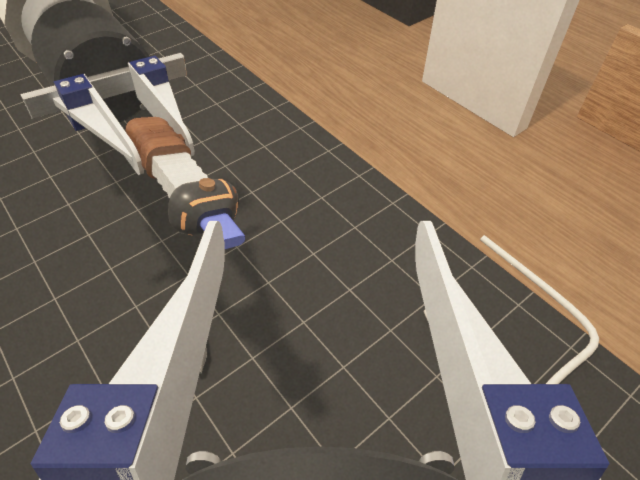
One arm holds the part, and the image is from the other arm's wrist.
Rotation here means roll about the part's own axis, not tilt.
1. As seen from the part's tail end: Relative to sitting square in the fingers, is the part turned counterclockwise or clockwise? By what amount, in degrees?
Counterclockwise, 14°

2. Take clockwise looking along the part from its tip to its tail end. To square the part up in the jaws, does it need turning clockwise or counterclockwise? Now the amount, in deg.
Counterclockwise, 14°

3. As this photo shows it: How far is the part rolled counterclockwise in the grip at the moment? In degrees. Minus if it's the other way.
-14

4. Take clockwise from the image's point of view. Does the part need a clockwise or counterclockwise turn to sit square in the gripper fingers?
Counterclockwise

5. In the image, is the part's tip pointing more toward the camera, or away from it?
Toward
